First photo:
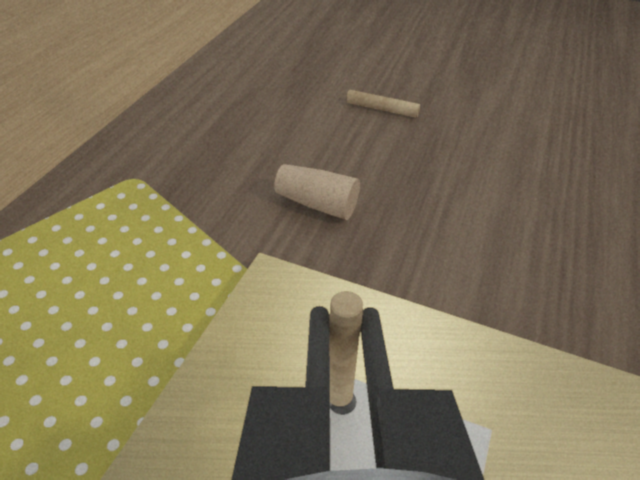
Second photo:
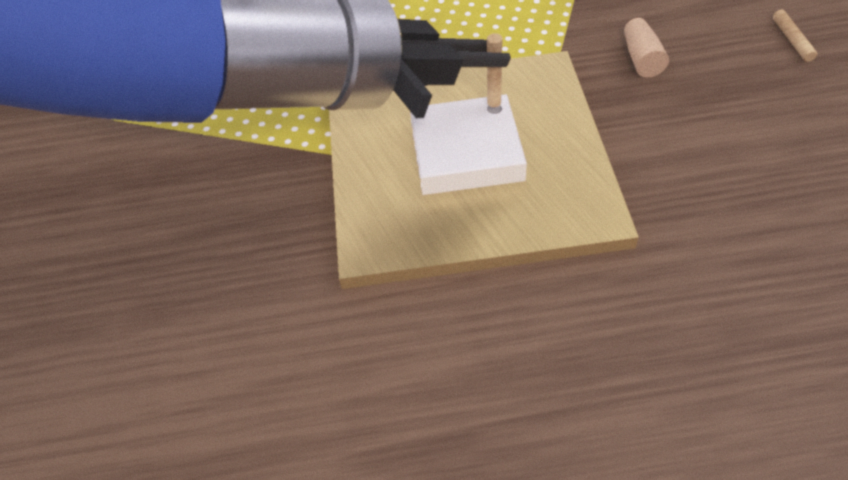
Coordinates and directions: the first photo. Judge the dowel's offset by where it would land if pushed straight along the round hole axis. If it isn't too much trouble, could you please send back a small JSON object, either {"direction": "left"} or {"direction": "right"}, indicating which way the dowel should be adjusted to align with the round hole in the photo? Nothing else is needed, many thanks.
{"direction": "right"}
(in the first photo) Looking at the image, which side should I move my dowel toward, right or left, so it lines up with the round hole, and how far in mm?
Right, 1 mm
